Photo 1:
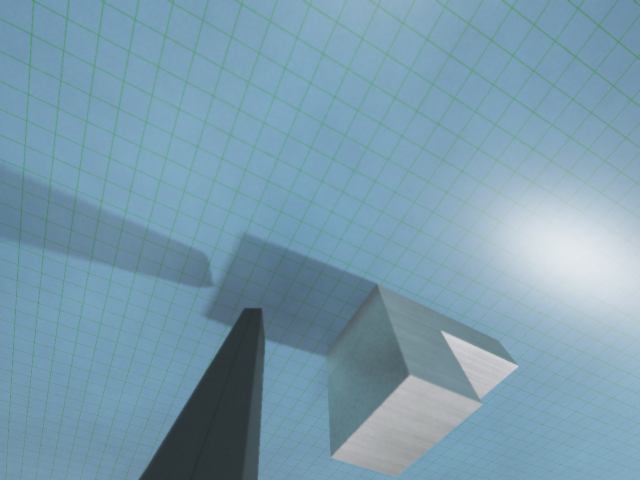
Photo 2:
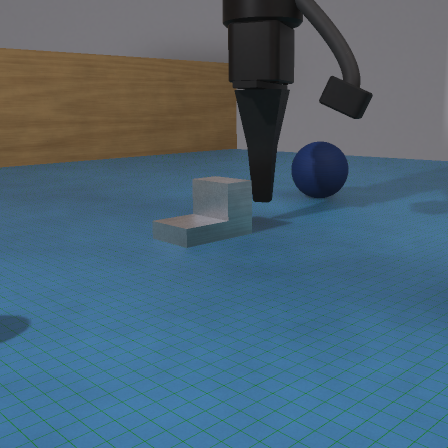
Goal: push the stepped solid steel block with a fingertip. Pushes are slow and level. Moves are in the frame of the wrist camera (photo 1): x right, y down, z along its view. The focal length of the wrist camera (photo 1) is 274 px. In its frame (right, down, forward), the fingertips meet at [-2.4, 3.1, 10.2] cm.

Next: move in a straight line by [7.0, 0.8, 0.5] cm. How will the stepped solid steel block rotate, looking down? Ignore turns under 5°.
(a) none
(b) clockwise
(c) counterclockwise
b

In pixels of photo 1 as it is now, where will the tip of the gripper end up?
[436, 340]

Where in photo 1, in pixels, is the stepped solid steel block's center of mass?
[406, 370]

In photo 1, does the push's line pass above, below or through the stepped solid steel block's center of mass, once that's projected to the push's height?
Above it

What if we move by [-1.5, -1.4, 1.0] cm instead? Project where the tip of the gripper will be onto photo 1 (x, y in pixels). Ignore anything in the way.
[224, 280]
